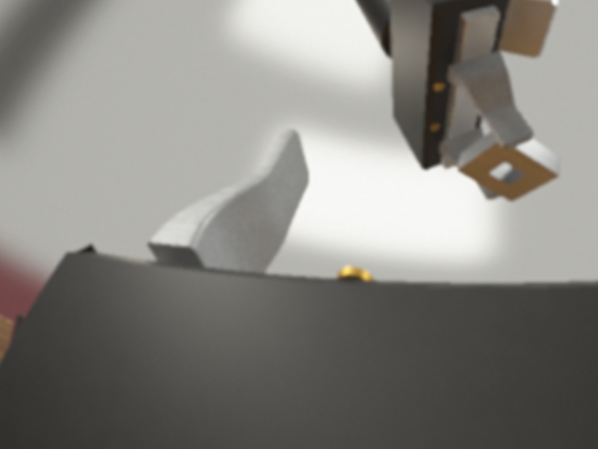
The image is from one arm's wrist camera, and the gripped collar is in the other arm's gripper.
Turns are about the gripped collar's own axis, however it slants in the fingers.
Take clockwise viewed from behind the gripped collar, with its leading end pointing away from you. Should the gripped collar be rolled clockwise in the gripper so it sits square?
Yes
